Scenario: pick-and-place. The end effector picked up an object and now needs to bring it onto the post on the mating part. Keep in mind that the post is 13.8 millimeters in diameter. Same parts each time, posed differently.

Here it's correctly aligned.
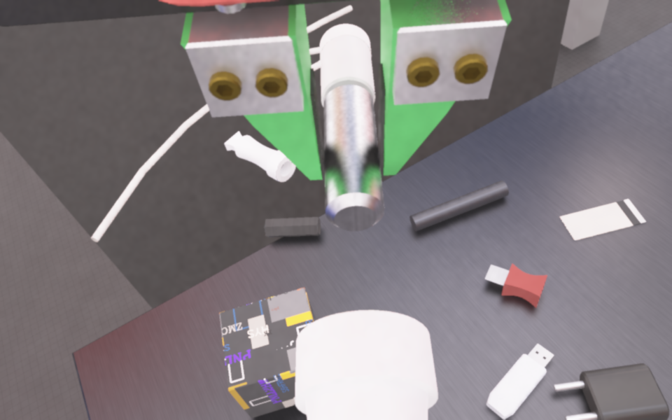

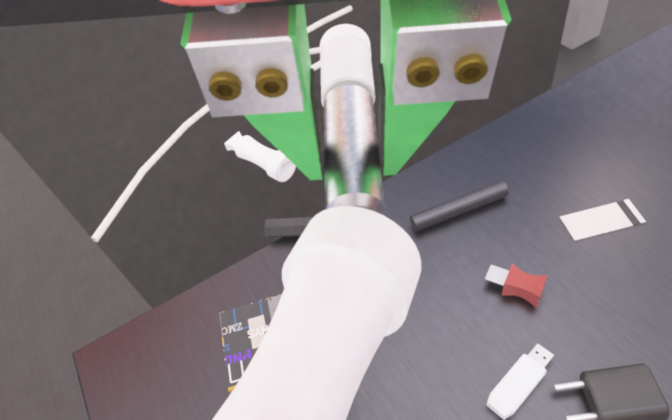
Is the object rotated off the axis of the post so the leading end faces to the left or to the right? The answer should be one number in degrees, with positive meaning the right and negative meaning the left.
21
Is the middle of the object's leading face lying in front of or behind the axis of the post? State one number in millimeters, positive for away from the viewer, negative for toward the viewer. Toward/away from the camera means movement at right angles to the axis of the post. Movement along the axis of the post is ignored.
-3.4
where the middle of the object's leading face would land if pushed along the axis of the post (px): (358, 209)
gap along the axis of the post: 12.1 mm

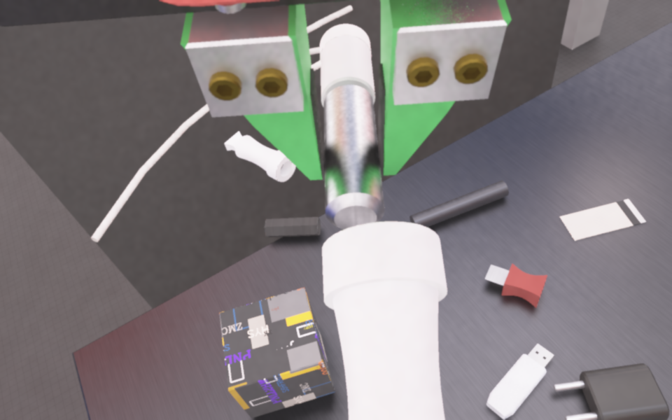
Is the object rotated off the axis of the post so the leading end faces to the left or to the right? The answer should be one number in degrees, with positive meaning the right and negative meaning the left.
0
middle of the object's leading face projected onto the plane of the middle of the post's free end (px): (377, 217)
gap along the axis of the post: 8.0 mm

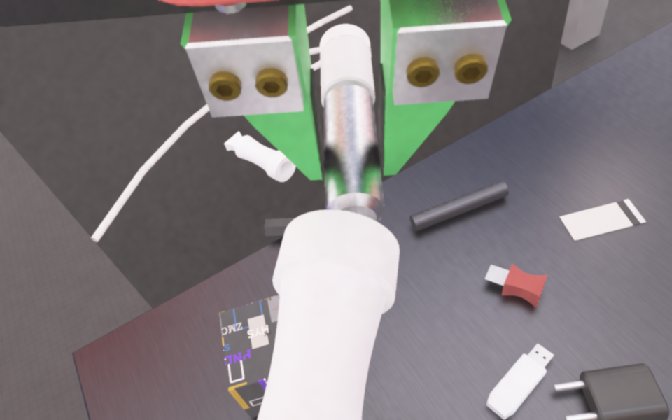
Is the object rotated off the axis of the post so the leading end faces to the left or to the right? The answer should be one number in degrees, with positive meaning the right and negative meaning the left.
10
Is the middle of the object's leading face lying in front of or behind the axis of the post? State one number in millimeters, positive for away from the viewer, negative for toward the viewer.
0.3
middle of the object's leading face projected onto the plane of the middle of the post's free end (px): (340, 220)
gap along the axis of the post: 6.9 mm

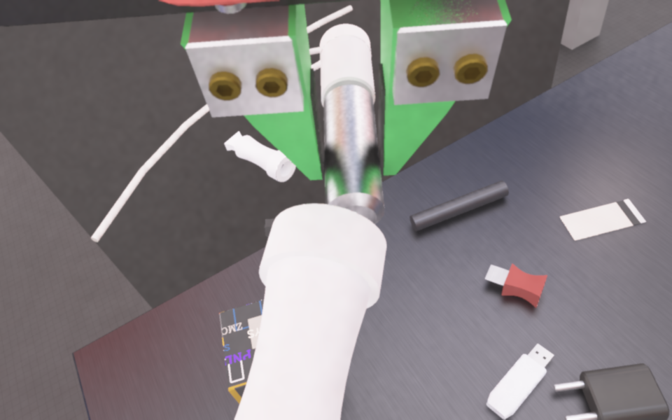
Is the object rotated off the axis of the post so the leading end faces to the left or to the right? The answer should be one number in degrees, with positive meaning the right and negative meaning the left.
12
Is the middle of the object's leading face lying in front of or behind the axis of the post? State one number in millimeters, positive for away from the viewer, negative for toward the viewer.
-0.2
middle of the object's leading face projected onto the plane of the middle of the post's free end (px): (328, 219)
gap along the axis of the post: 5.4 mm

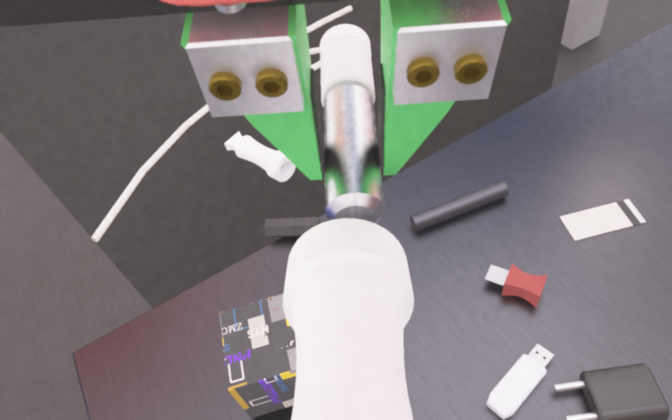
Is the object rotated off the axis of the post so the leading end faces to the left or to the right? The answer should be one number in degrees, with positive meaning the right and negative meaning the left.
0
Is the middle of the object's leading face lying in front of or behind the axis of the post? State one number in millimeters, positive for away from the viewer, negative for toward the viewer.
0.8
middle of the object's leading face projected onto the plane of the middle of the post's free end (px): (345, 221)
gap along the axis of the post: 12.7 mm

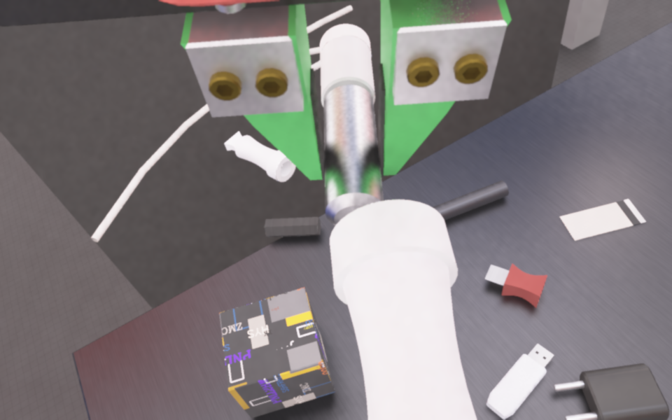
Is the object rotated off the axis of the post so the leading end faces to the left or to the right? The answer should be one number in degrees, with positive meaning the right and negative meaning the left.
-4
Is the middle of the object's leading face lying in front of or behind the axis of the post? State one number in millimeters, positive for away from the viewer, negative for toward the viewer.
-0.1
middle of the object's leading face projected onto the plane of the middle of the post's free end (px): (385, 216)
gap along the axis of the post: 5.7 mm

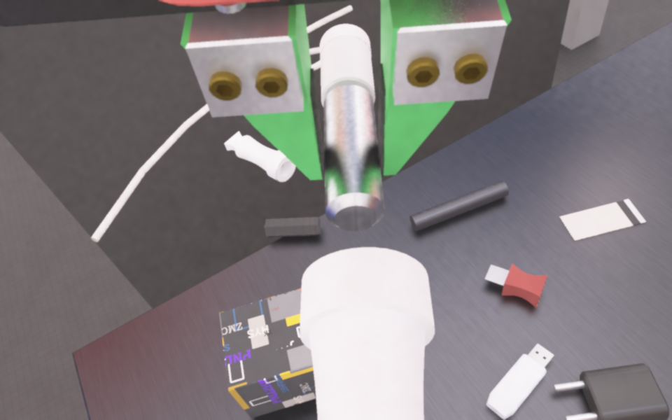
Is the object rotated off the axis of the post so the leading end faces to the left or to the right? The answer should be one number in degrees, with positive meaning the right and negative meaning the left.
1
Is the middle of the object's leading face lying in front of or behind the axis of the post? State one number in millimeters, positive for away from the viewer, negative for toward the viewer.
-2.0
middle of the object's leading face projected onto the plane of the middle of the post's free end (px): (360, 213)
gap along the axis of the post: 17.9 mm
